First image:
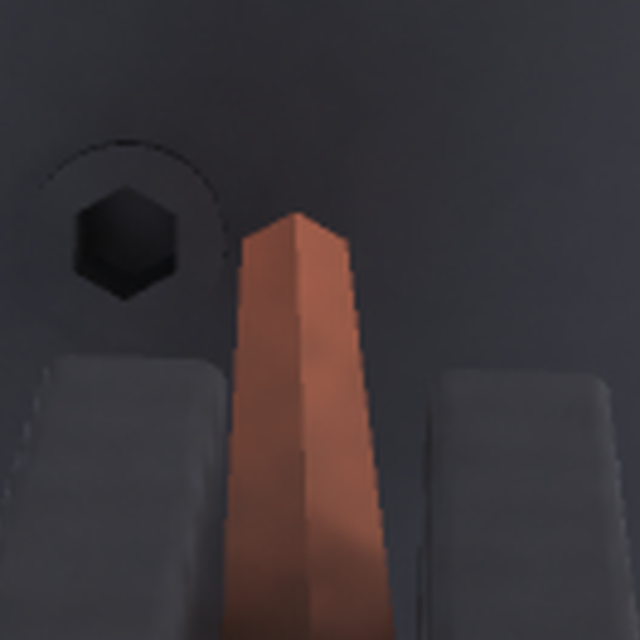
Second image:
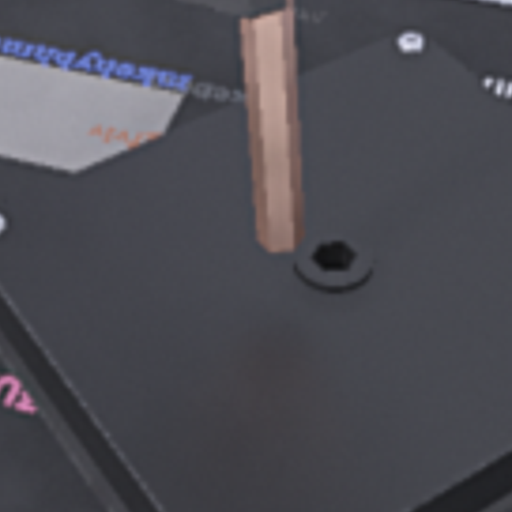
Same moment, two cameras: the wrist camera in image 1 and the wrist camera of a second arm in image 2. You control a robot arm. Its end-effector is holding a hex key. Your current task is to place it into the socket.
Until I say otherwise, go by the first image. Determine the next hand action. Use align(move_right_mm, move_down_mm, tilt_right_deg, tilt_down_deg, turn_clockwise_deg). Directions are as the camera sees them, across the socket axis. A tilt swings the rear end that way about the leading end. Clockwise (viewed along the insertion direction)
align(-12.0, 0.1, 1, -7, -1)
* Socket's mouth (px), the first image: (125,243)
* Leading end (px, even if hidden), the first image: (293,267)
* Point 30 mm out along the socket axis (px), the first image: (88,334)
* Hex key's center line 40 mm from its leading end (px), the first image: (301,536)
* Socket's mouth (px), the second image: (333,256)
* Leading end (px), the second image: (281,240)
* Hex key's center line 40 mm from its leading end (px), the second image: (268,40)
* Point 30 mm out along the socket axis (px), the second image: (341,131)
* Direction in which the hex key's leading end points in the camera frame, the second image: [0.06, 0.81, 0.58]
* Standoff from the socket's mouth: 11.3 mm
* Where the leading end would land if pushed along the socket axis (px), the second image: (280,285)
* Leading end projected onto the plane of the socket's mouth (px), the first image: (290,238)
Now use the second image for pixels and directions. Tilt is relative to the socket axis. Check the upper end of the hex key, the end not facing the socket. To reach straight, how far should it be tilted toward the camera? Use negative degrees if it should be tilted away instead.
6°
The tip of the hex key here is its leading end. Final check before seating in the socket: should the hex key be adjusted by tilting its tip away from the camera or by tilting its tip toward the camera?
It should be adjusted by tilting its tip 6° away from the camera.
